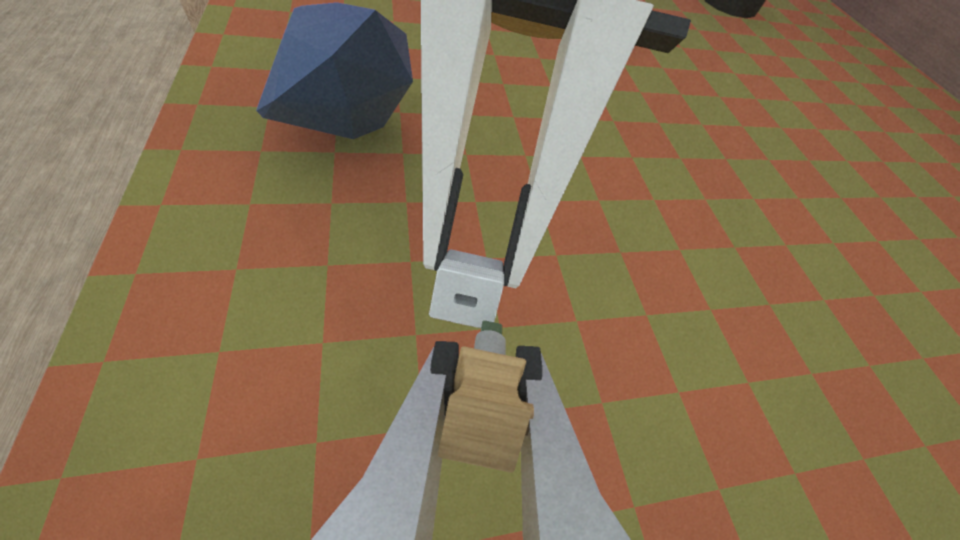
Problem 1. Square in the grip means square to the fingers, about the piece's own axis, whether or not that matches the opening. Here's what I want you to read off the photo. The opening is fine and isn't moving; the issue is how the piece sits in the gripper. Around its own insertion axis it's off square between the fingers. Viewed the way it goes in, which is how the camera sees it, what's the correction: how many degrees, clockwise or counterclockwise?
8.9 degrees counterclockwise
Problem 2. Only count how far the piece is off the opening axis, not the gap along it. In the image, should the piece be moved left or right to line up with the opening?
Left
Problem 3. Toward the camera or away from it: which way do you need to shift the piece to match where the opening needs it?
Toward
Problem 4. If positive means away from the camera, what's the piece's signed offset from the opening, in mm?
+6.9 mm
